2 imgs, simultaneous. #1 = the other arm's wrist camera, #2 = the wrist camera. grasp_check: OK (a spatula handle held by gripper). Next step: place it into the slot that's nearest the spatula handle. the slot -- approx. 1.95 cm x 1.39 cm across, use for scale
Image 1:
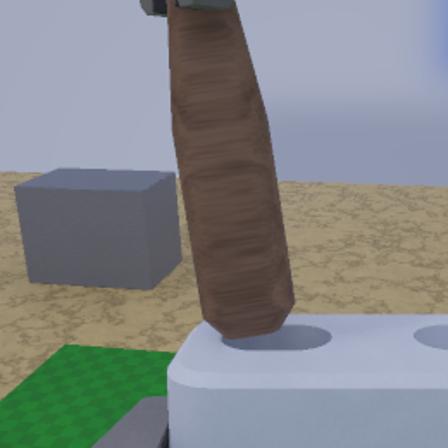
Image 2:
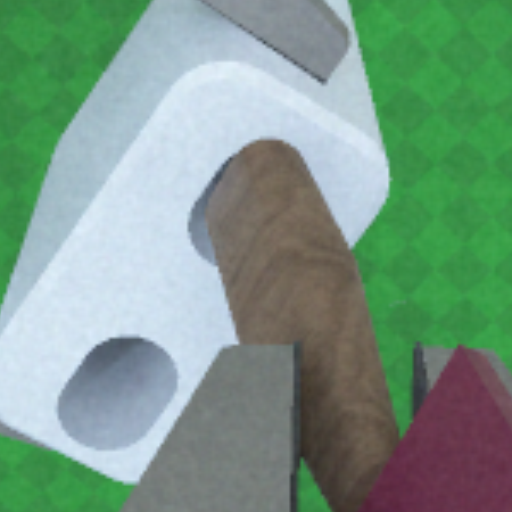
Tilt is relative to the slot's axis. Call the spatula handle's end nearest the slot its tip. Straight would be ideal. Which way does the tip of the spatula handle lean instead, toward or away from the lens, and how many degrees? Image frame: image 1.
Toward the lens, 5°
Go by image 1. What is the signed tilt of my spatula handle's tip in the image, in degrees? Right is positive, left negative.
8°
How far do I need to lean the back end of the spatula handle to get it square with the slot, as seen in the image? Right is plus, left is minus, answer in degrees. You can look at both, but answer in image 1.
8°
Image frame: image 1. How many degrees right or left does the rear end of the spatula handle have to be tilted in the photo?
8° right.
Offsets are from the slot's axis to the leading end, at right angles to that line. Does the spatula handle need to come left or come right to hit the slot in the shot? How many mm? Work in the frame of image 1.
Right, 4.2 mm
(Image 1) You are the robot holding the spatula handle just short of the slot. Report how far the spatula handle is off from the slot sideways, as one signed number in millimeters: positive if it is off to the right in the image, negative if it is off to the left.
-4.2 mm
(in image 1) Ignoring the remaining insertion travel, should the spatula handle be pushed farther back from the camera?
Yes.
